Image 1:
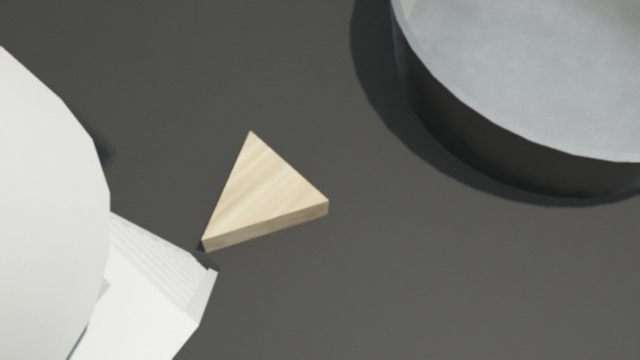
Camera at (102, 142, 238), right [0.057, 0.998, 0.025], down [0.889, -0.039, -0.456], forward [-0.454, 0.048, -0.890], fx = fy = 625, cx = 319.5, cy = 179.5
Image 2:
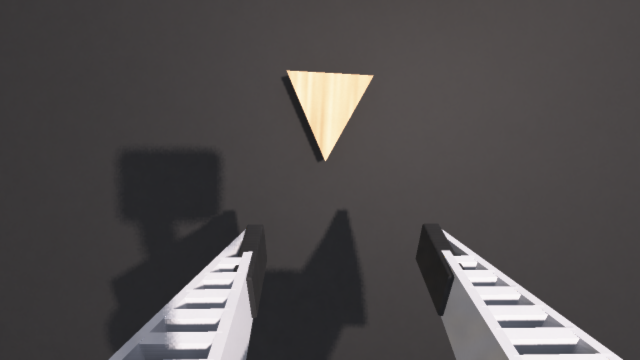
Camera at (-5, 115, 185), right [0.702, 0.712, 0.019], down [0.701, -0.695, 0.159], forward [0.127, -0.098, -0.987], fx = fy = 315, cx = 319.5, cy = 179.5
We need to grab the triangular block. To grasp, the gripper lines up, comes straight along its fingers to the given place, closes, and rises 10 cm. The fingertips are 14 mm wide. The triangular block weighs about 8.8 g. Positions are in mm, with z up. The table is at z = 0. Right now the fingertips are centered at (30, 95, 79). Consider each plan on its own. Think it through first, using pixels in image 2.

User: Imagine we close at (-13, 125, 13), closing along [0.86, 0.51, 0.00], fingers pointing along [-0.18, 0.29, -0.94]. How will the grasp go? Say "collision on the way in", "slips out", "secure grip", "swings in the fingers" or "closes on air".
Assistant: Open fingertips: (268, 93) and (365, 119)
Their height above the table: 13 mm
Way in: clear.
The fingers overlap it by 4 mm from their tips.
They meet a corner or a slope.
That's too steep for friction to hold.
Answer: slips out

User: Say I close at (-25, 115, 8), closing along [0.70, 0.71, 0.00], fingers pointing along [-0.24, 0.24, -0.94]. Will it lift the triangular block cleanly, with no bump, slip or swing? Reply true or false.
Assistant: Open fingertips: (239, 104) and (338, 104)
Their height above the table: 8 mm
Way in: a finger hits the triangular block at (340, 122).
Answer: false

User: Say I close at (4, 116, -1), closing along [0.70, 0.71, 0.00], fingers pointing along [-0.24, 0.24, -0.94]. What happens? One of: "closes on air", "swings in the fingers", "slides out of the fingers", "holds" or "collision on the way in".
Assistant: Open fingertips: (279, 139) and (371, 139)
Their height above the table: -1 mm
Way in: a finger hits the table at (372, 155).
Answer: collision on the way in

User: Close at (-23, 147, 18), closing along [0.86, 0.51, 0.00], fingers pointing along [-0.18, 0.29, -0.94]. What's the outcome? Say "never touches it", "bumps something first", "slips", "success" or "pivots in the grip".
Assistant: Open fingertips: (283, 45) and (385, 73)
Their height above the table: 18 mm
Way in: clear.
Between the pads: nothing. They close 2 mm short of it.
Answer: never touches it
